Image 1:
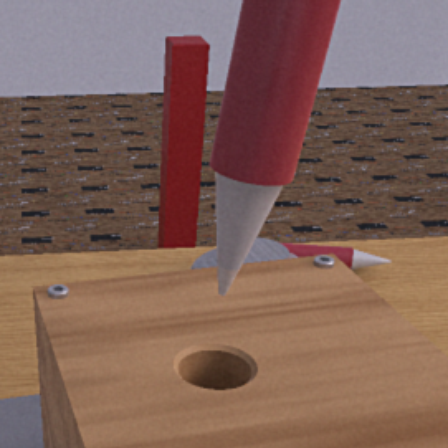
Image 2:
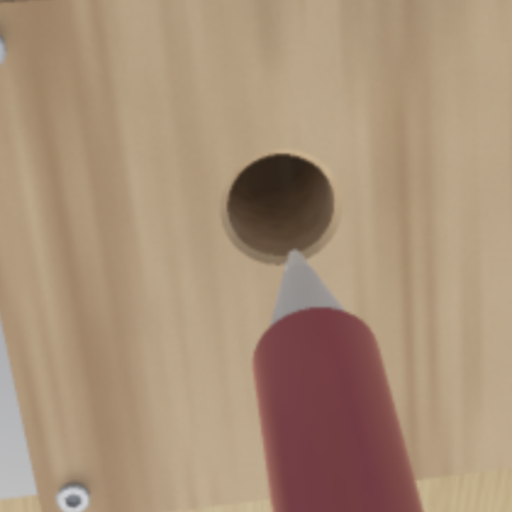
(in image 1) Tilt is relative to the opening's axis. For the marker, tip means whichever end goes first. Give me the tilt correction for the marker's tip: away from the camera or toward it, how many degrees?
Away from the camera, 2°
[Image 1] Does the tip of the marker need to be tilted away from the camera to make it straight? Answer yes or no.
yes
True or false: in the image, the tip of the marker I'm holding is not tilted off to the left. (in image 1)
False
